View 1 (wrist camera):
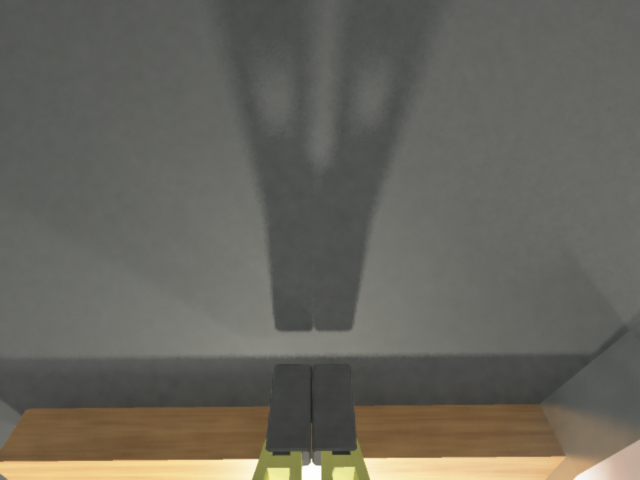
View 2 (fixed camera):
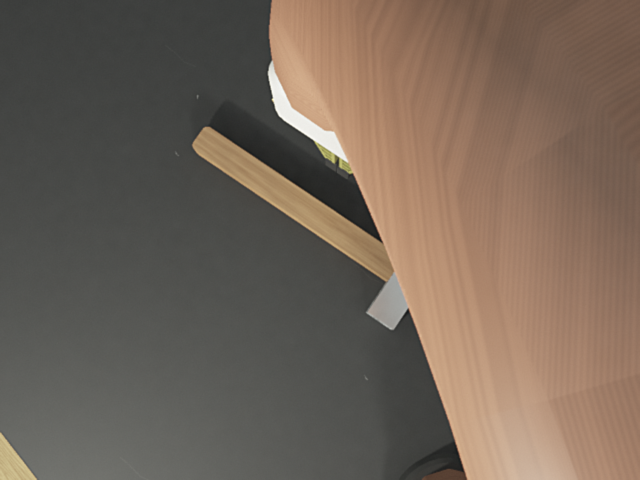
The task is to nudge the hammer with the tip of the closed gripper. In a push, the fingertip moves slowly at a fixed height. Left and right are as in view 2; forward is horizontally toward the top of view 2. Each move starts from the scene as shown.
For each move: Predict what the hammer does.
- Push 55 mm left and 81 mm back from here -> It slides, and turns counterclockwise by about 40° (seen from above).
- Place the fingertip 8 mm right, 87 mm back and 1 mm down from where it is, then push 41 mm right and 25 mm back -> It slides, and turns counterclockwise by about 25° (seen from above).
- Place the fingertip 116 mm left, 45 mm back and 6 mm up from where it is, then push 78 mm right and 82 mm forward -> It slides, and turns clockwise by about 25° (seen from above).
